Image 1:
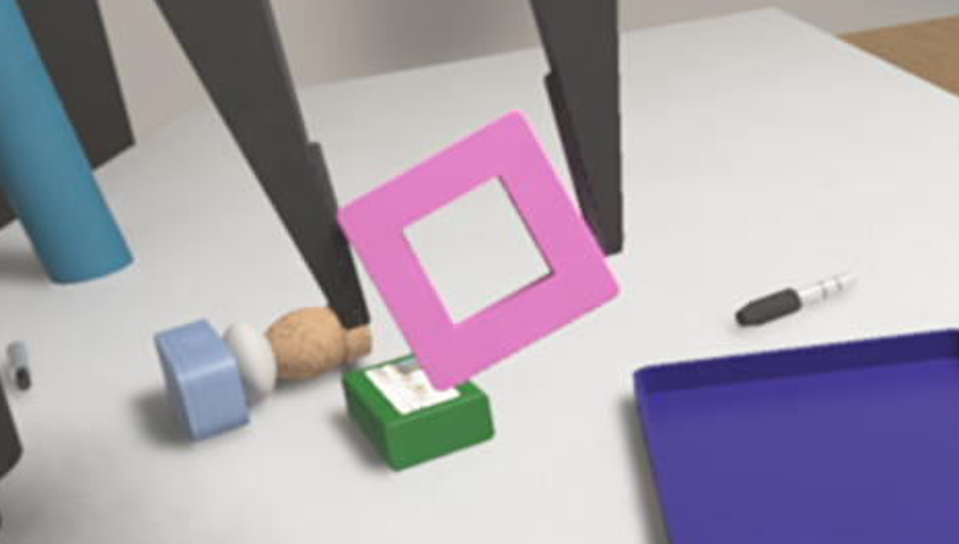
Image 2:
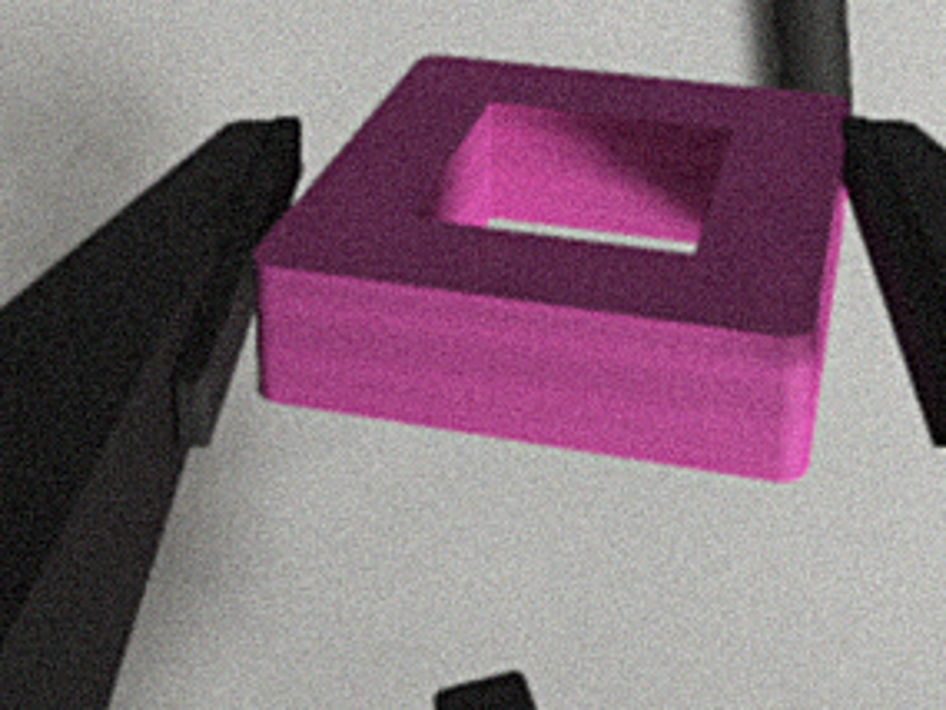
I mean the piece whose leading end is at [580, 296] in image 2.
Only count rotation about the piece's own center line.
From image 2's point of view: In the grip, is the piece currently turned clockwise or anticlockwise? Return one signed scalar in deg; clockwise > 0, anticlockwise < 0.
13
